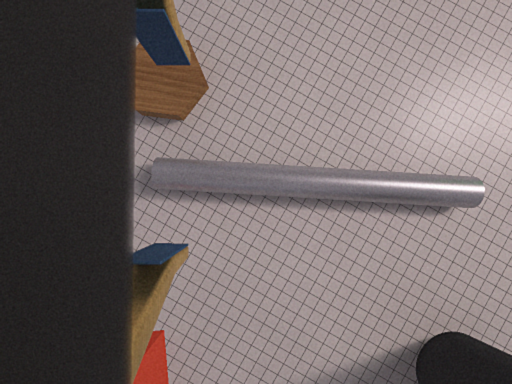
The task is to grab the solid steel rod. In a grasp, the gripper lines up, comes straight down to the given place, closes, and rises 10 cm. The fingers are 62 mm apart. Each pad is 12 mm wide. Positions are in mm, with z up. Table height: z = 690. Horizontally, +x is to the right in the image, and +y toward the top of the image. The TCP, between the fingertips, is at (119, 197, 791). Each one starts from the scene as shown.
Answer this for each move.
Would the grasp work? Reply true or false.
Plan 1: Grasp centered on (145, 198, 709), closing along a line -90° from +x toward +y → false
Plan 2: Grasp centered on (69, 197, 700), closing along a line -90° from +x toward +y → false
